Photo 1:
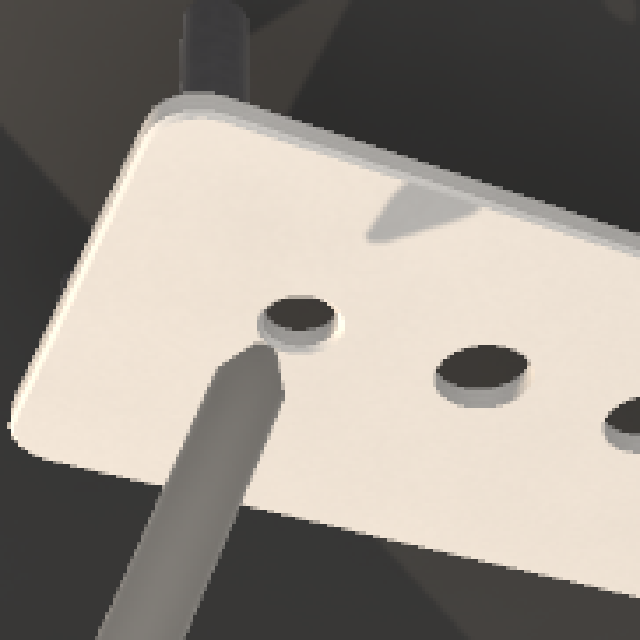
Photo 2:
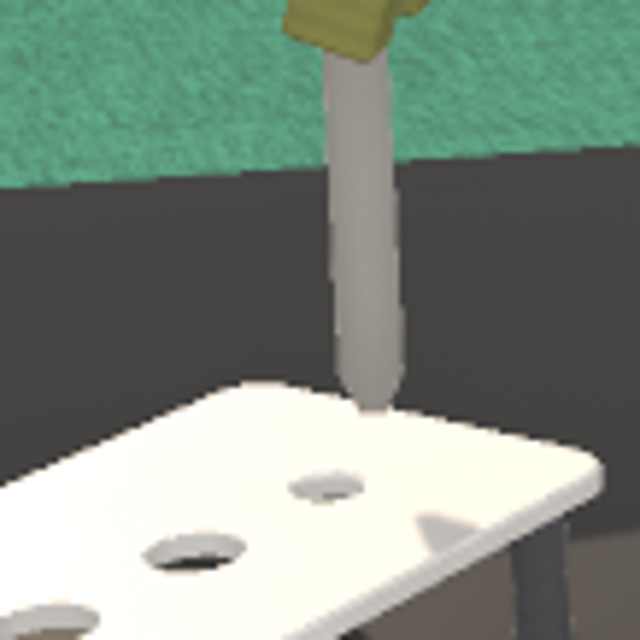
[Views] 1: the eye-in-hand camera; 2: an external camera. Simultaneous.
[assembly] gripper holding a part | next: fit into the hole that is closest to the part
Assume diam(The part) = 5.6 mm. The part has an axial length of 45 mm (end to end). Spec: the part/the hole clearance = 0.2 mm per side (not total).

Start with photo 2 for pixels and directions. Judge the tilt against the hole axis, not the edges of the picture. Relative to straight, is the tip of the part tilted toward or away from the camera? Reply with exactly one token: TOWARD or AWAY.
TOWARD

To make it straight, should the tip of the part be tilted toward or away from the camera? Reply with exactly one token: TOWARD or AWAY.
AWAY

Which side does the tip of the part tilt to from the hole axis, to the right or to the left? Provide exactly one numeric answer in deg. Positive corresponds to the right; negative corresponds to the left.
-2

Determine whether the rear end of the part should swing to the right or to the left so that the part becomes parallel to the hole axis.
left

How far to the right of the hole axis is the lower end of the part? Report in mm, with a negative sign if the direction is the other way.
4.3

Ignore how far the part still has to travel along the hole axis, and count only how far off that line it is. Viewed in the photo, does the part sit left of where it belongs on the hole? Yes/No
No

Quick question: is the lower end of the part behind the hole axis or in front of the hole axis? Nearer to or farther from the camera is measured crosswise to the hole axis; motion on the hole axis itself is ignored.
behind

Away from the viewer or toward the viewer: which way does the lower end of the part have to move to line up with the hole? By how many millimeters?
toward, 1.4 mm
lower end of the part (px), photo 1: (264, 351)
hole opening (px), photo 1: (300, 325)
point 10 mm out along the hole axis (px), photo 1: (301, 424)
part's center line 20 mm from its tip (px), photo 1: (170, 569)
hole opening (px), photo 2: (328, 486)
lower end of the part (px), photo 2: (373, 413)
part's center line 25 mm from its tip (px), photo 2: (358, 119)
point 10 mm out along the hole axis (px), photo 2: (318, 375)
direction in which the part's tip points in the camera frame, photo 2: [0.05, 1.00, 0.07]
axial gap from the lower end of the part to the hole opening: 5.7 mm
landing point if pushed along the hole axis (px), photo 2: (378, 475)
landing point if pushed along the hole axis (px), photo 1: (264, 295)

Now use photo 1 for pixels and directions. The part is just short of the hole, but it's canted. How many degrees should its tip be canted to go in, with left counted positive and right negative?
+19°

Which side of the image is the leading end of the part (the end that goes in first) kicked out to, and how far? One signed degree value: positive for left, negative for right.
-19°
